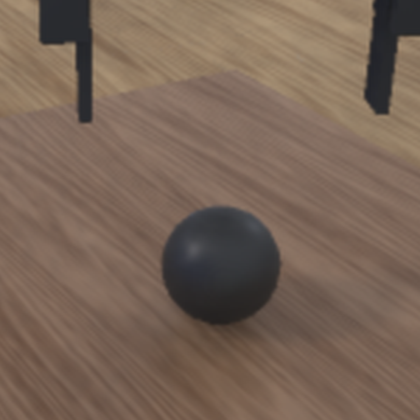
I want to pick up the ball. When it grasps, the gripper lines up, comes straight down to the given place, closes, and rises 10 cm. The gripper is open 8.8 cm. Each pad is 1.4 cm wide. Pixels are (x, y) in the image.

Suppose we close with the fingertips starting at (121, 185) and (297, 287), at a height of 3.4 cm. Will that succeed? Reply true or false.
false
